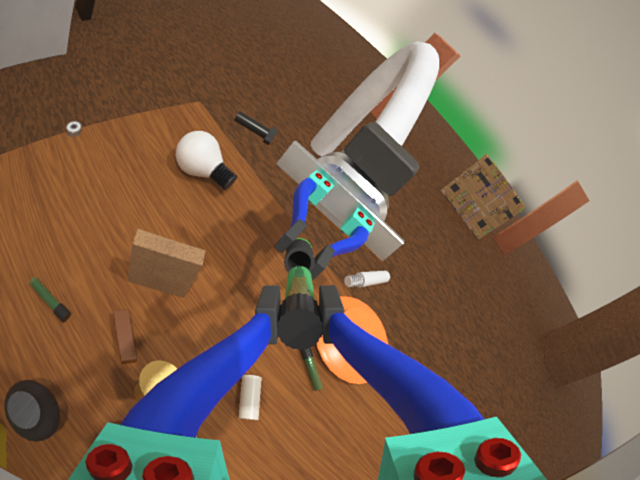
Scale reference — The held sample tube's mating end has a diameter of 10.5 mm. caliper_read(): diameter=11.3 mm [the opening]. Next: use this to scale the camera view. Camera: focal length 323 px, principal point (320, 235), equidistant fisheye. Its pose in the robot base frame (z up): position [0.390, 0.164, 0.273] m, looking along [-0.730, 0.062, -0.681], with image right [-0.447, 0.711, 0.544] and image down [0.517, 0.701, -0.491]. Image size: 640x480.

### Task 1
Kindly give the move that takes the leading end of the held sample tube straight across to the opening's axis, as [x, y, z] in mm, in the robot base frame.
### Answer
[-1.1, -1.9, 1.7]

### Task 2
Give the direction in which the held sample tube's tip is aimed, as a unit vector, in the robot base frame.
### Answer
[-0.77, -0.10, -0.63]

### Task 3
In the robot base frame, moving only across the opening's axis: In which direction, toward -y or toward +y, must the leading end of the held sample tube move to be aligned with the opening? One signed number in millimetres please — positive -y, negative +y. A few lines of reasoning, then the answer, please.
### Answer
Move to the right ≈ 0.1 mm, along [-0.50, 0.71, 0.50]
Move toward the bottom of the picture ≈ -2.8 mm, along [0.40, 0.70, -0.59]
y: 0.1 × 0.71 + -2.8 × 0.7 = -1.9 mm
So: 1.9

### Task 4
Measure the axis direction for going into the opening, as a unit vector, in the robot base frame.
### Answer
[-0.77, -0.10, -0.63]

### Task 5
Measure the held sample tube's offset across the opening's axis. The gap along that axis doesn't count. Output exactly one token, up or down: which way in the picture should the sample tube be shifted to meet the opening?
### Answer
up

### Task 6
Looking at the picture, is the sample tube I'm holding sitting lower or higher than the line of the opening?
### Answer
lower
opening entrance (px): (299, 262)
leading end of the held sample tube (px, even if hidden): (299, 277)
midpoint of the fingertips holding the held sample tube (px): (299, 300)
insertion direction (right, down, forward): [-0.07, -0.16, 0.99]
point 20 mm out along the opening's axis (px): (299, 274)

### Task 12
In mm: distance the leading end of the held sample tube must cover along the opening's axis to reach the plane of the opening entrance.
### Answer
Hard to tell from nearly end-on: about 12 to 29 mm. A side view would settle it.
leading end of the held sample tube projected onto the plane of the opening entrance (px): (299, 268)
